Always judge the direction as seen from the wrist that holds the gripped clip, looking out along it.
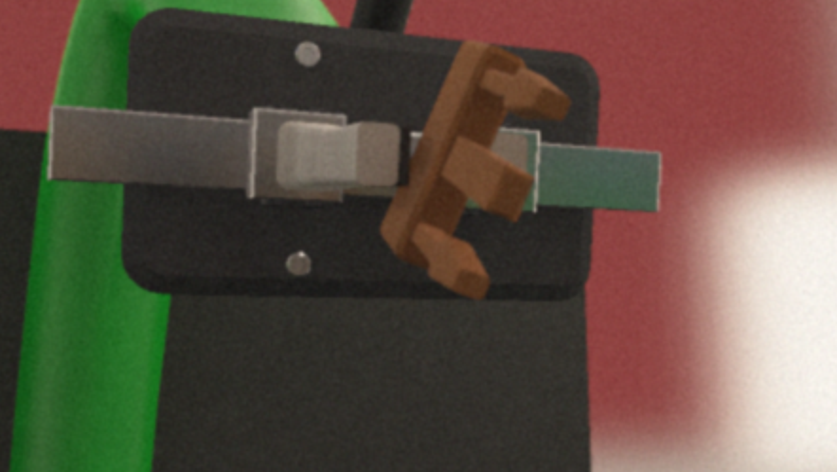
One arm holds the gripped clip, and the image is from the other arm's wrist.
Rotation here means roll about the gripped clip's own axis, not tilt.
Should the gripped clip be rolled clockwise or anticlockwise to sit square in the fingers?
clockwise
